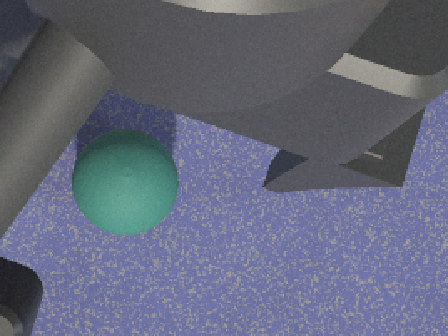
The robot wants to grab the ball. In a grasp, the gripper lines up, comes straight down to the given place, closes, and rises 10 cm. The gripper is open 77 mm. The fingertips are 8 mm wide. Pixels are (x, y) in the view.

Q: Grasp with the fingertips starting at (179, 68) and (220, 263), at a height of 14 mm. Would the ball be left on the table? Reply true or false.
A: true
